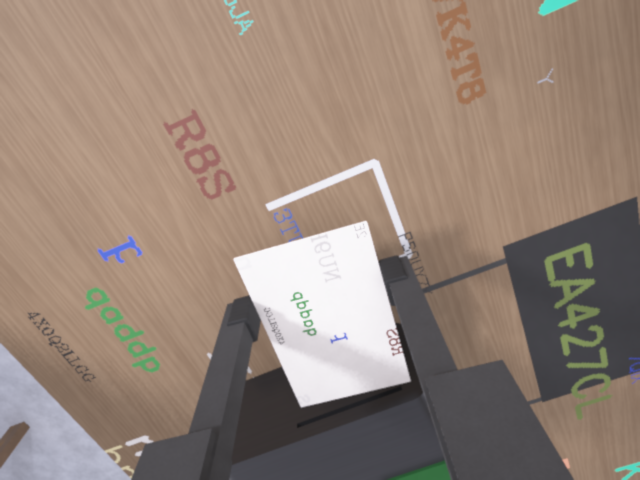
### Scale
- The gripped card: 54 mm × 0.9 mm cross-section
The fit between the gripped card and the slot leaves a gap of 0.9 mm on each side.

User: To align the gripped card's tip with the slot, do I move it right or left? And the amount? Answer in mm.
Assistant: Left, 6 mm

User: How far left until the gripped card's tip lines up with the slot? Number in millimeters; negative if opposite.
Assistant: 6

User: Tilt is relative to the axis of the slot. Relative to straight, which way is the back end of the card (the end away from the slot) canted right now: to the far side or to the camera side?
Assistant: Camera side

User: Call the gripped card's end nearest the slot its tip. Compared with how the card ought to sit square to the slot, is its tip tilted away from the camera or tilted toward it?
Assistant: Away from the camera

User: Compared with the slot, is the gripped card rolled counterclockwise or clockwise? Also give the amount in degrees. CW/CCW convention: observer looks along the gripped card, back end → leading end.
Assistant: Clockwise, 1°

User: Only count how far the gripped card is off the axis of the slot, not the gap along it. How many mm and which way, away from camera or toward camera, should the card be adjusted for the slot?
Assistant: 3 mm away from the camera.

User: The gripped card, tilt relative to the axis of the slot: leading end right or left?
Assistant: Left

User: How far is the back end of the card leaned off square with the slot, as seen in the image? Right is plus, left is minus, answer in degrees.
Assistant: 7°

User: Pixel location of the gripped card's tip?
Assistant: (355, 394)

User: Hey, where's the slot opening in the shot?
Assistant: (348, 407)

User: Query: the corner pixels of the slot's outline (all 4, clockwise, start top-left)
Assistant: (297, 423), (401, 385), (402, 389), (297, 428)

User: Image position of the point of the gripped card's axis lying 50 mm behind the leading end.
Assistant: (325, 312)

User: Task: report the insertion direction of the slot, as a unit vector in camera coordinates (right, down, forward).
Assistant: [0.42, 0.82, 0.40]

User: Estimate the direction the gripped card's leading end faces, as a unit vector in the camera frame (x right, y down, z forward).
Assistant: [0.29, 0.85, 0.43]

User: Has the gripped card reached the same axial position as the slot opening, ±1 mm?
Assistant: No

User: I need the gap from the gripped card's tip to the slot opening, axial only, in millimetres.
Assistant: 8 mm

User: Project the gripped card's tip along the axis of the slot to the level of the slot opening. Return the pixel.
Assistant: (361, 405)

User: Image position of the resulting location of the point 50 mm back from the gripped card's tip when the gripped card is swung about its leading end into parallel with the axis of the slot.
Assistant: (310, 316)
